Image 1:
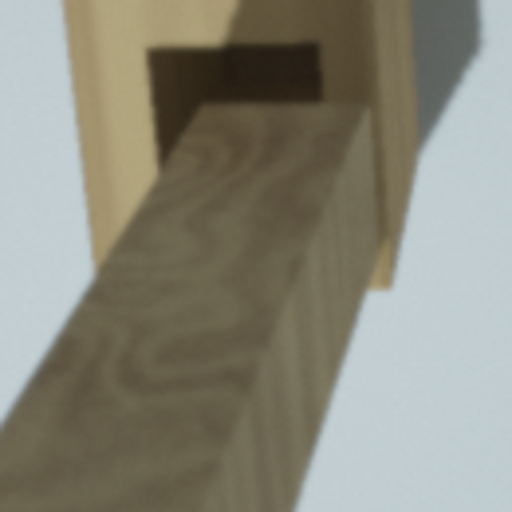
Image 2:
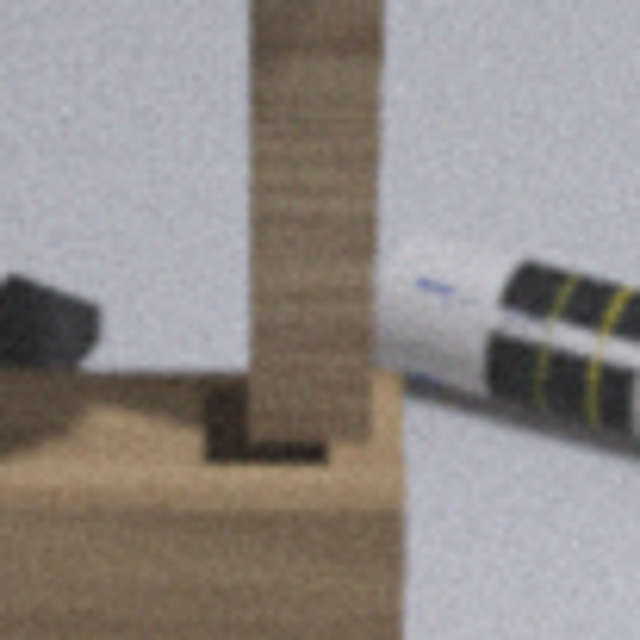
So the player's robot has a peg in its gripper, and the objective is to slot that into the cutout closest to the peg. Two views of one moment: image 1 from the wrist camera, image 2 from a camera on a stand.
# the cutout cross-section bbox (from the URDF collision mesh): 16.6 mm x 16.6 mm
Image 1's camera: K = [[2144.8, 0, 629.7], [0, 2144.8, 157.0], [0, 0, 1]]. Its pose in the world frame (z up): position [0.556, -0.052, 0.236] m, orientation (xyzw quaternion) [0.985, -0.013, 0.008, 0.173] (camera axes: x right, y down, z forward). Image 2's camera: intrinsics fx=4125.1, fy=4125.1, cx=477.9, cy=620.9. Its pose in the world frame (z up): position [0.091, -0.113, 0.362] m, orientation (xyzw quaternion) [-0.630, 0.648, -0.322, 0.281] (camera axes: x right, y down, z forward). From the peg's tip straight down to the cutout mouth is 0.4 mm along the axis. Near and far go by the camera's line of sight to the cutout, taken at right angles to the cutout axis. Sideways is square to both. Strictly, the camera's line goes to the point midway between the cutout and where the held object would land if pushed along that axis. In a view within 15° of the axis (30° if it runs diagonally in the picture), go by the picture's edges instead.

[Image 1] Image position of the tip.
(291, 182)
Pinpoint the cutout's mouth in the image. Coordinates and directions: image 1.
(239, 126)
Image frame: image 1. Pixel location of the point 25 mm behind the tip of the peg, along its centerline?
(244, 284)
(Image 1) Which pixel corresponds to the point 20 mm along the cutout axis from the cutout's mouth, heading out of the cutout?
(205, 201)
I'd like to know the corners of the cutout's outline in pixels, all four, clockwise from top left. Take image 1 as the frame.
(144, 46), (319, 41), (332, 204), (161, 209)
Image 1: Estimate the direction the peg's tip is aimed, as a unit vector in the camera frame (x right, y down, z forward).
[0.02, -0.34, 0.94]
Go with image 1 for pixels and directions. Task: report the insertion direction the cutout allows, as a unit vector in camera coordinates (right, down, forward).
[-0.02, -0.34, 0.94]
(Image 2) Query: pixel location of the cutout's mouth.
(265, 426)
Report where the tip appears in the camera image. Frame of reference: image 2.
(308, 403)
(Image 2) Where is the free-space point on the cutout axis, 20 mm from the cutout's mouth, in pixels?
(266, 300)
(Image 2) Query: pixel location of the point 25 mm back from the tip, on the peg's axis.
(311, 248)
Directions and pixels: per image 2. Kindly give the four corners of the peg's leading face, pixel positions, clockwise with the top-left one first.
(247, 365), (368, 365), (371, 442), (247, 441)
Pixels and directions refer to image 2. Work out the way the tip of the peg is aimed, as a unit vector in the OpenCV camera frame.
[-0.04, 0.75, 0.66]
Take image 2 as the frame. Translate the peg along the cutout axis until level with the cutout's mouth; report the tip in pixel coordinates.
(308, 405)
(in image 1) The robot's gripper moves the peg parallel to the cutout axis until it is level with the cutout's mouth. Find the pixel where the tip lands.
(292, 180)
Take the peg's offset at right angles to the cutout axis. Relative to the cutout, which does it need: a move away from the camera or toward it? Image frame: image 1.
toward
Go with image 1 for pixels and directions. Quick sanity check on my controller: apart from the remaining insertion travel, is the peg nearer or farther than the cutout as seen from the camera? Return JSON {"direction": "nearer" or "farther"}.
{"direction": "farther"}
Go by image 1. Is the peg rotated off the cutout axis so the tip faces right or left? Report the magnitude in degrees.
2° right
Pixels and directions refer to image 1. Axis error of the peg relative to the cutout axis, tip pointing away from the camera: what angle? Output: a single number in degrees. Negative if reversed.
-1
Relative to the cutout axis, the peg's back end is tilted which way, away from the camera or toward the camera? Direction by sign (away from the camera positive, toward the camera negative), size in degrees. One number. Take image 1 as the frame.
1
